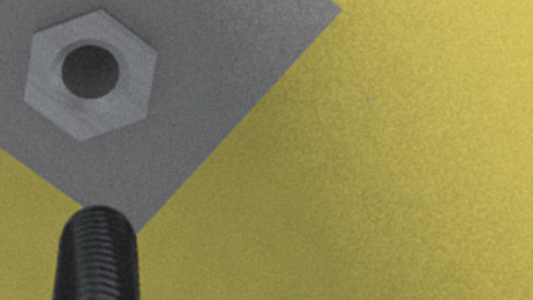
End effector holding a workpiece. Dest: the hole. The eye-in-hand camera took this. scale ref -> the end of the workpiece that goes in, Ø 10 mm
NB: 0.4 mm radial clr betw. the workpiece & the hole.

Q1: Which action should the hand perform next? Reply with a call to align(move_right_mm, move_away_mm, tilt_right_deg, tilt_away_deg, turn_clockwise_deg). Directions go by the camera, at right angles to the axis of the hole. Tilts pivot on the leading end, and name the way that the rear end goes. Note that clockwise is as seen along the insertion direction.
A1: align(-1.8, 2.6, 1, 8, 0)
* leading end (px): [98, 240]
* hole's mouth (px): [90, 76]
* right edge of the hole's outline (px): [119, 77]
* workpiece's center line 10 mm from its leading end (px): [97, 278]
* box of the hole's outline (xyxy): [60, 48, 119, 104]
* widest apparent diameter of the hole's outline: 59 px
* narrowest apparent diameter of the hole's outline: 55 px
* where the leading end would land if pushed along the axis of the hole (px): [100, 63]
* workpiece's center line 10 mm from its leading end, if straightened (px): [97, 289]
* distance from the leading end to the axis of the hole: 3 mm
